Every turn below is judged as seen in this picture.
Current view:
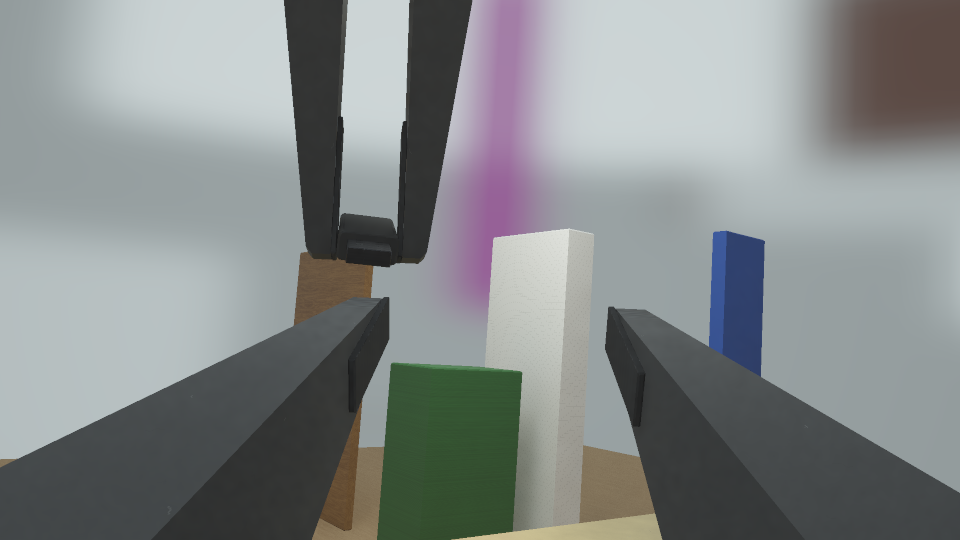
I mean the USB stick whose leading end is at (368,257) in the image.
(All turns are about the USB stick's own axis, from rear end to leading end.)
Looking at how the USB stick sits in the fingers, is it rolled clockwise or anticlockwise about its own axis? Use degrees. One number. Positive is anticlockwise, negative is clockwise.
-4
